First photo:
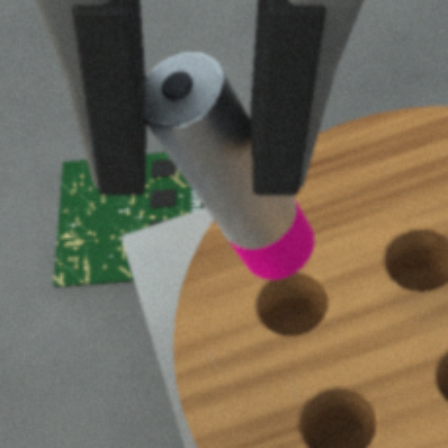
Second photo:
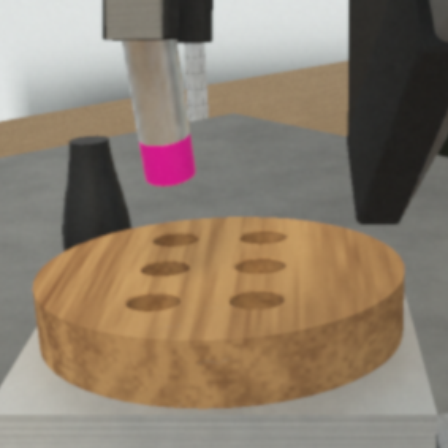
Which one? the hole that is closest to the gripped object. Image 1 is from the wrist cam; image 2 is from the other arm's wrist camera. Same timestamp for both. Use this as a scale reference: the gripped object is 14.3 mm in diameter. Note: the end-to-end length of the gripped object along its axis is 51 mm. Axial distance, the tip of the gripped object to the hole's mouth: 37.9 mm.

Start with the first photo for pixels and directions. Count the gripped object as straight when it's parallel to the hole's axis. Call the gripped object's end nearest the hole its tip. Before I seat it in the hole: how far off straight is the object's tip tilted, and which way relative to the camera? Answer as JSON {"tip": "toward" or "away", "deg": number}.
{"tip": "toward", "deg": 2}
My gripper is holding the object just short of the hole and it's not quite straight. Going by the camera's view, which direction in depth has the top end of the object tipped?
Away from the camera
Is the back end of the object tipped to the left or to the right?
left
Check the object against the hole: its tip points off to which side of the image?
Right
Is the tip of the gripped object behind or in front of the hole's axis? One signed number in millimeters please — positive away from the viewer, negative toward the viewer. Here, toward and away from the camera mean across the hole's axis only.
-8
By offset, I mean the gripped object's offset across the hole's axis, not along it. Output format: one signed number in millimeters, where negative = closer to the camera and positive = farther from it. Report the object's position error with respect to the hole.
-8
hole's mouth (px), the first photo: (292, 302)
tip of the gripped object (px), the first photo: (279, 247)
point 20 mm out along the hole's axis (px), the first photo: (283, 258)
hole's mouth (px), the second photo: (153, 301)
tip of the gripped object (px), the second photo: (170, 175)
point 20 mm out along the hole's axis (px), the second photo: (148, 236)
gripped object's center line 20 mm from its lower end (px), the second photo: (160, 108)
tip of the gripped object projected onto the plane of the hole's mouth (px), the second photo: (178, 302)
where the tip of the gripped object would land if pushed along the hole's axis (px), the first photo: (296, 333)
